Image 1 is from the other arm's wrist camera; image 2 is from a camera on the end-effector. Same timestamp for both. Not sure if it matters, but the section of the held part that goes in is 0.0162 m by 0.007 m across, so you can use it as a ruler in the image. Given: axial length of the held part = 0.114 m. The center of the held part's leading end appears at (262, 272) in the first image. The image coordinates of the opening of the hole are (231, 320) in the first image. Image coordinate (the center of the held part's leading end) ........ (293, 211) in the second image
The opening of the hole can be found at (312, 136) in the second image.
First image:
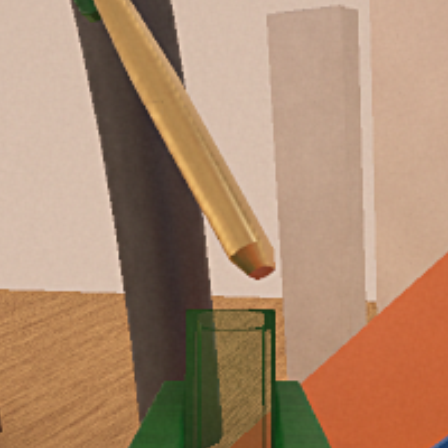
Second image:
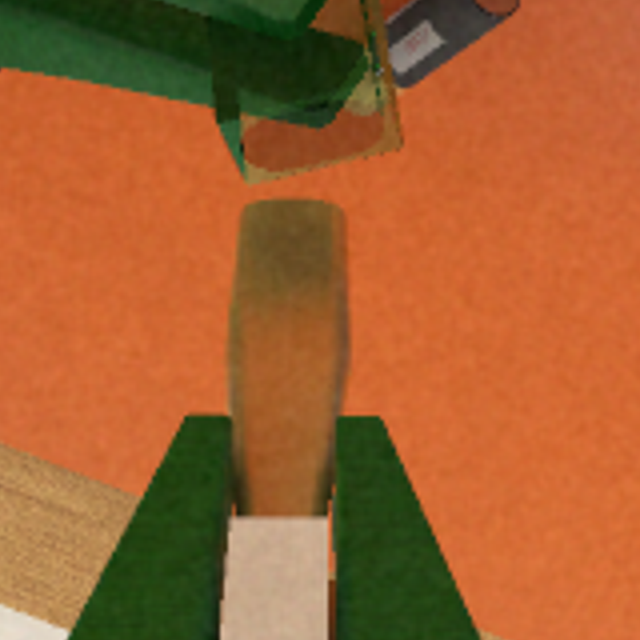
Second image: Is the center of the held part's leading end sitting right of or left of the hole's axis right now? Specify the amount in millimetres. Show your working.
Leading end at (293, 211), hole at (312, 136)
Gap along the axis ≈ 8.2 mm
Pushed straight in, it lands at (288, 168)
Its miss has a component of 27.5 px left
Scale that way ≈ 6.65 px/mm
Offset = 27.5 / 6.65 = 4.1 mm
Answer: 4.1 mm left
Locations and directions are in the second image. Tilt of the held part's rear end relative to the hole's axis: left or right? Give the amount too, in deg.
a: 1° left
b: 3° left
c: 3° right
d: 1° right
b
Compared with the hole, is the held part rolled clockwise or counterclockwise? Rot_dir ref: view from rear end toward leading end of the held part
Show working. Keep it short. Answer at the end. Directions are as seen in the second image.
Across its leading end, its midline runs from (261, 211) to (325, 211)
Matched to the hole, that would run from (262, 219) to (324, 203)
So it's rolled about 17° clockwise
Answer: clockwise
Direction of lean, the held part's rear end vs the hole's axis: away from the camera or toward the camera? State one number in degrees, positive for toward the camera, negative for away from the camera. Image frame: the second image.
28
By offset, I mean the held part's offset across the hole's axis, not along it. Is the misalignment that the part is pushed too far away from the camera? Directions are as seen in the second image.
Yes
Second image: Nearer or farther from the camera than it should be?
farther
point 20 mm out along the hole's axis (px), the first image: (231, 220)
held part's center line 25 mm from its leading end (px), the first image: (201, 161)
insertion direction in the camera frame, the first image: [0.00, 0.99, -0.12]
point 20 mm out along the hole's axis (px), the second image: (326, 245)
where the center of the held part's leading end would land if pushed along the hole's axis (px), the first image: (262, 315)
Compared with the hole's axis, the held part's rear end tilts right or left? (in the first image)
left
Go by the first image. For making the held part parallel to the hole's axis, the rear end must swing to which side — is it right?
yes
